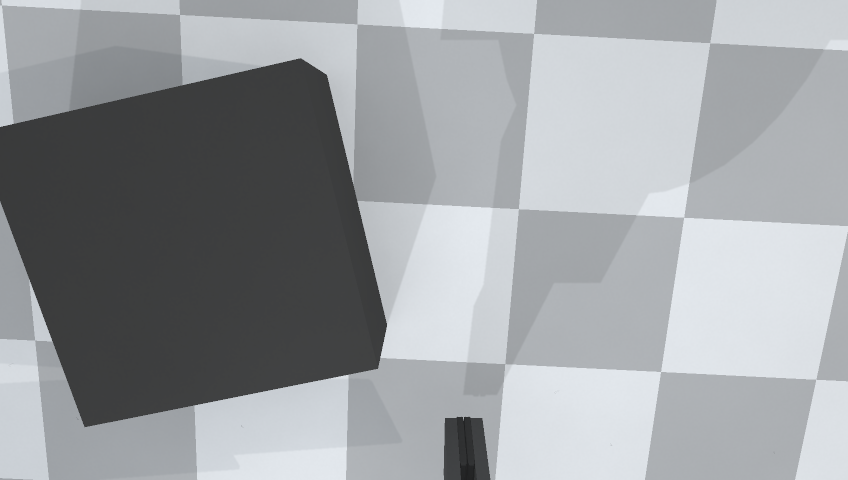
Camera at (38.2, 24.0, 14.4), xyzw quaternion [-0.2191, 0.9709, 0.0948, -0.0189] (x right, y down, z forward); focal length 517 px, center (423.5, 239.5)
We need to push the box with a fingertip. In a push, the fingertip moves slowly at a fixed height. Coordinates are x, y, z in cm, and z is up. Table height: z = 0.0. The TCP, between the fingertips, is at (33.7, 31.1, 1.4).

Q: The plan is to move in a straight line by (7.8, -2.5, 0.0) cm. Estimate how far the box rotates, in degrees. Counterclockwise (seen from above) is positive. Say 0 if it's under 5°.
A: 19

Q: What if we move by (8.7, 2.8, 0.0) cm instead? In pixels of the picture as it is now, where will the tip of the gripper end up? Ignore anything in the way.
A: (131, 402)
